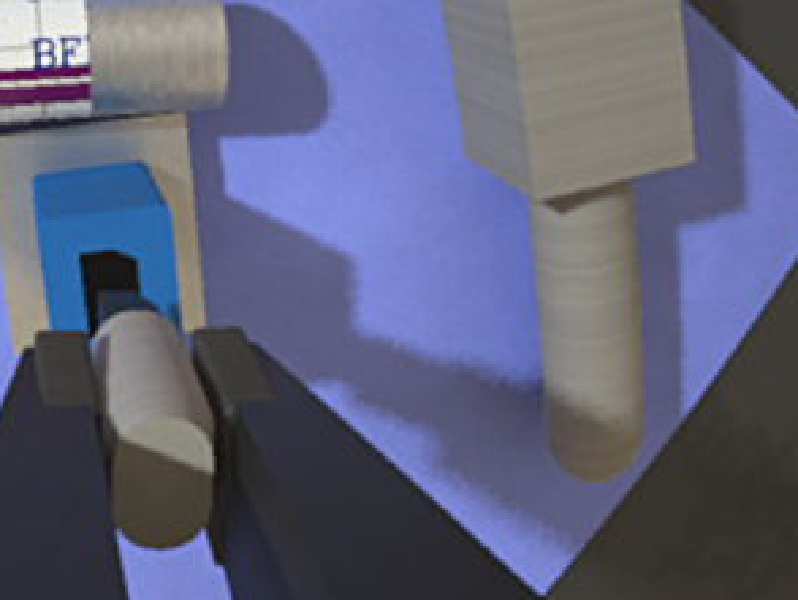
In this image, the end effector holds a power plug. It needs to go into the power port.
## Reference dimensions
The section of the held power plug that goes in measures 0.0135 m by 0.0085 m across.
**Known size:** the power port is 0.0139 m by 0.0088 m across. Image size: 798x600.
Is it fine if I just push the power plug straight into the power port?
No. Tilt the power plug's rear end 7° further from the camera, pivoting on its tip. Roll it 7° anticlockwise, as seen from its rear end. Move the power plug 1 mm to the left and 3 mm nearer to the camera. Then push it straight in.
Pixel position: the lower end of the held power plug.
(128, 337)
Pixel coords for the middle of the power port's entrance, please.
(112, 293)
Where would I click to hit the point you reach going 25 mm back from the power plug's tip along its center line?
(141, 391)
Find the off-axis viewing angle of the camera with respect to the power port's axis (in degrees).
20
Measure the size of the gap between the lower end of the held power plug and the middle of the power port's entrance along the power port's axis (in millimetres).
11
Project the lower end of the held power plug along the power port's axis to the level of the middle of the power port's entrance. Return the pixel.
(121, 312)
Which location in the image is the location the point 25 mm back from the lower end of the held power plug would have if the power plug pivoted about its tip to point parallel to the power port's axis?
(148, 411)
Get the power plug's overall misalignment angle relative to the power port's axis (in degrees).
7
